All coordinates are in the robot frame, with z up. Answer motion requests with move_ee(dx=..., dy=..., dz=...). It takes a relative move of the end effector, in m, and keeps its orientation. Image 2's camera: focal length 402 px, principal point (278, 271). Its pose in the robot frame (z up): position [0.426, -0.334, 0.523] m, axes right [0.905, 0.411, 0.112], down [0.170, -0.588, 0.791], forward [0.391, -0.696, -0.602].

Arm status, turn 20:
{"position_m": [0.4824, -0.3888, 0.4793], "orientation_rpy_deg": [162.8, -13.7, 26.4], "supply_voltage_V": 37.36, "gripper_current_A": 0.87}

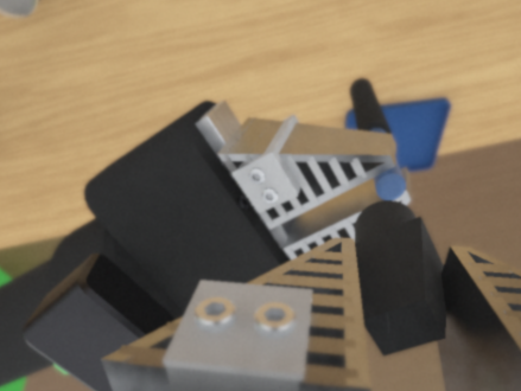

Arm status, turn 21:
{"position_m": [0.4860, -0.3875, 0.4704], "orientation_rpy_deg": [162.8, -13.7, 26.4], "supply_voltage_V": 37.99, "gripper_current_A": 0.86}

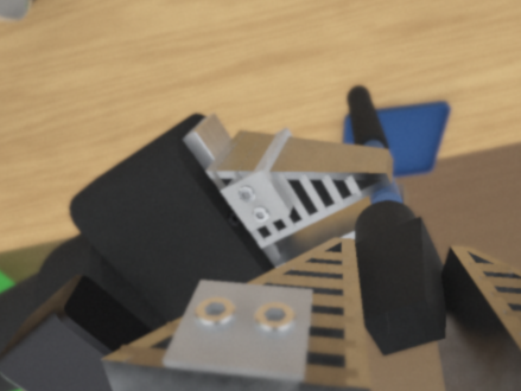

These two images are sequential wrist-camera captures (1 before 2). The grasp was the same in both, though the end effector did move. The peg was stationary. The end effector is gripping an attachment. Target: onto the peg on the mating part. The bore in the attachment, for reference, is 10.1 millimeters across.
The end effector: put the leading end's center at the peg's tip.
move_ee(dx=0.0067, dy=-0.0023, dz=-0.0121)
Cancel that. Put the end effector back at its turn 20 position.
move_ee(dx=-0.0036, dy=-0.0013, dz=0.0089)
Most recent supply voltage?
37.99 V
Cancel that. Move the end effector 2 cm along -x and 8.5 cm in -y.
move_ee(dx=-0.0200, dy=-0.0850, dz=0.0000)
